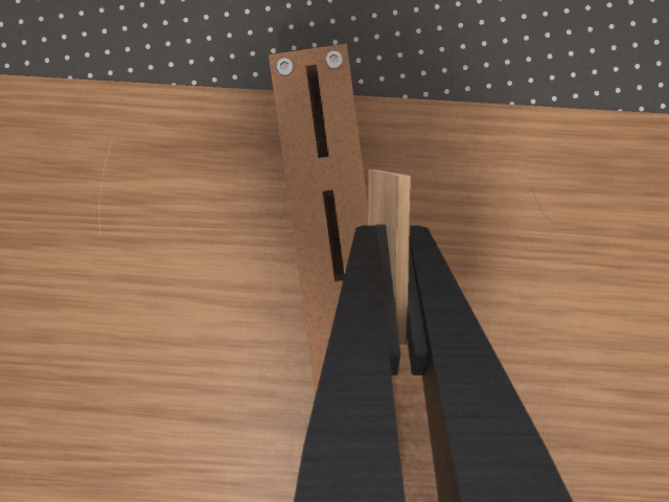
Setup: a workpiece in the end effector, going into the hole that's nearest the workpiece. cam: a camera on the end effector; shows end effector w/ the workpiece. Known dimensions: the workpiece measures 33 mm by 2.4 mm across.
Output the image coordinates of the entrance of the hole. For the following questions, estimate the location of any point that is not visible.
[333, 235]

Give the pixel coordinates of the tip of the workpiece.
[371, 217]

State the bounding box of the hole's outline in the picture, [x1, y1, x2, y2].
[322, 189, 345, 281]

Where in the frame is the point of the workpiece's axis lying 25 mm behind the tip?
[377, 225]

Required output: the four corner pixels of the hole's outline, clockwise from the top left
[322, 191], [333, 189], [345, 280], [334, 281]

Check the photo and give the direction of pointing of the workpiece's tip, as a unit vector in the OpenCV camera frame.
[0.00, -0.16, 0.99]

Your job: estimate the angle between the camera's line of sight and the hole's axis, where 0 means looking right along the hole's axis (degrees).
2

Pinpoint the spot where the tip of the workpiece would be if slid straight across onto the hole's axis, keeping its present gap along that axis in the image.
[332, 236]

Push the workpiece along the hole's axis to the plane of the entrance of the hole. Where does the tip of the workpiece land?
[369, 218]

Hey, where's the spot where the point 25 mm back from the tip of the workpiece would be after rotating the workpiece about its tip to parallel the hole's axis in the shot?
[374, 216]

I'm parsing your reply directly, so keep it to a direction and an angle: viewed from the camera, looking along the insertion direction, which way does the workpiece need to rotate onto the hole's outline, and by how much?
counterclockwise 8°

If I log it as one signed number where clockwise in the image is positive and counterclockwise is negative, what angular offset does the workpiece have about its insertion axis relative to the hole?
8°

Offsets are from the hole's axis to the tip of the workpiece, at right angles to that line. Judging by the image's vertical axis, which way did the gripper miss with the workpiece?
Up

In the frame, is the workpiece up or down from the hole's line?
It's up from the line in the frame.

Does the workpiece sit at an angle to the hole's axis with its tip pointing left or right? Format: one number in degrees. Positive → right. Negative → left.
-2

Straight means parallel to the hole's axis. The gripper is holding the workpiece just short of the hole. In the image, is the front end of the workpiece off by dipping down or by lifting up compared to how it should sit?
up

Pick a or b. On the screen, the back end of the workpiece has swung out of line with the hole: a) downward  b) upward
a
